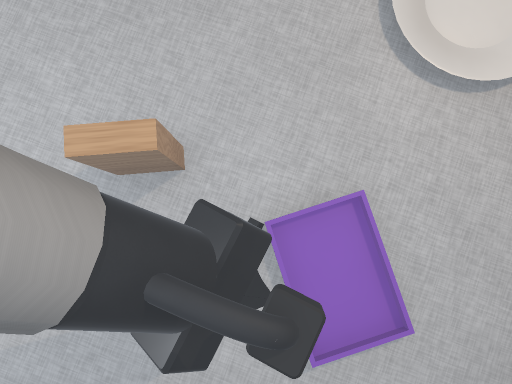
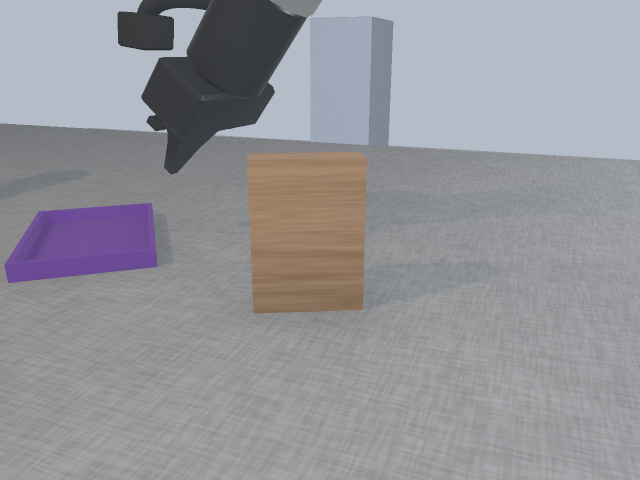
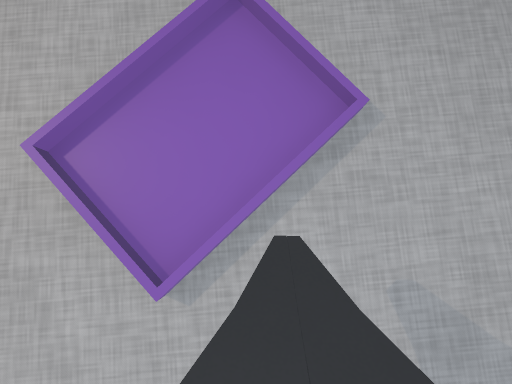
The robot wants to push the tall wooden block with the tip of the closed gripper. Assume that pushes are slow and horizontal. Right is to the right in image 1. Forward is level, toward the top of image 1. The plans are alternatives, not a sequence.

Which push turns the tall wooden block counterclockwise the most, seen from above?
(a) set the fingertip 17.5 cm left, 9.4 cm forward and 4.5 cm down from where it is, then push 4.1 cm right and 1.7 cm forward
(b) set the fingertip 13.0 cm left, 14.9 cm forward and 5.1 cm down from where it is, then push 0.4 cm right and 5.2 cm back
(b)

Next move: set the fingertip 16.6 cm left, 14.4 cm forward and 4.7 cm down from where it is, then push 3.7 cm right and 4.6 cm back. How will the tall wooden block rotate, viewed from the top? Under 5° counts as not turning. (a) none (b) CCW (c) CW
b

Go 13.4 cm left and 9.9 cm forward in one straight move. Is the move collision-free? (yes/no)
no
